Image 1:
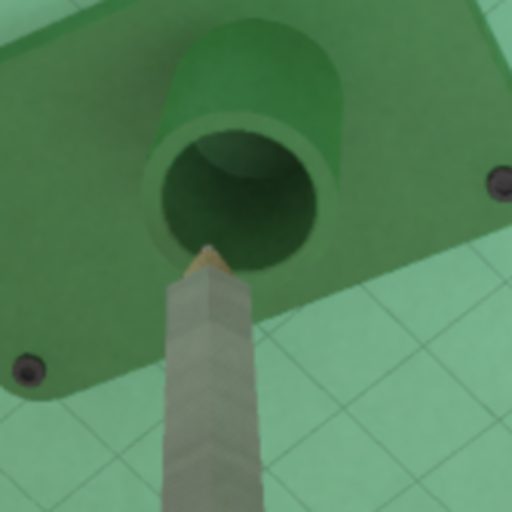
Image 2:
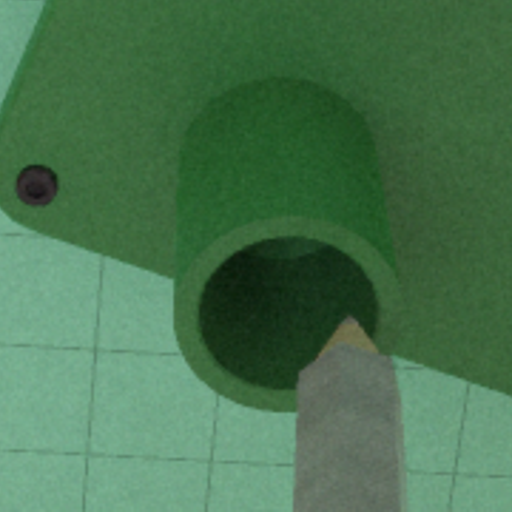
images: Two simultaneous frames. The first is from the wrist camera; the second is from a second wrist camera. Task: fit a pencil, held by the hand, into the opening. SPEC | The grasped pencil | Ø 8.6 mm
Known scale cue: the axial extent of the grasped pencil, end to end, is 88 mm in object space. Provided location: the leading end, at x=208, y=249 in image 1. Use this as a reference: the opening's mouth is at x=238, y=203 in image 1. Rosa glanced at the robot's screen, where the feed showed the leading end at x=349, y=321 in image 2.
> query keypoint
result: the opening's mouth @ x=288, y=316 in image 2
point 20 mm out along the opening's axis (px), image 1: x=219, y=313
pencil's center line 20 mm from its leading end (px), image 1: x=210, y=367
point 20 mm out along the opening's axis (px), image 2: x=299, y=474
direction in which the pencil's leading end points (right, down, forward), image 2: [0.02, -0.25, 0.97]
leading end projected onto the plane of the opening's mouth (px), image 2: x=348, y=309
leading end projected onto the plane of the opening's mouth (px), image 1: x=210, y=240
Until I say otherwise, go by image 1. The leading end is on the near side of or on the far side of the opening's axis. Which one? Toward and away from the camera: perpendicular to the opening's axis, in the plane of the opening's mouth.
far side
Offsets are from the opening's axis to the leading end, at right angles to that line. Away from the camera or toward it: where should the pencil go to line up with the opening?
Toward it
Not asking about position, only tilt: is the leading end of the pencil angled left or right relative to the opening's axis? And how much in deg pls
6° left
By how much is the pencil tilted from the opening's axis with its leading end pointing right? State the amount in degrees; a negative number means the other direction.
-6
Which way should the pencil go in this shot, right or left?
It should go right.
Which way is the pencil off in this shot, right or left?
It's off to the left.
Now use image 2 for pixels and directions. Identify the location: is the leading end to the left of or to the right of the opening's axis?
right
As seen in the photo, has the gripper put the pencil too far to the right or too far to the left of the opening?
It has put it too far to the right.
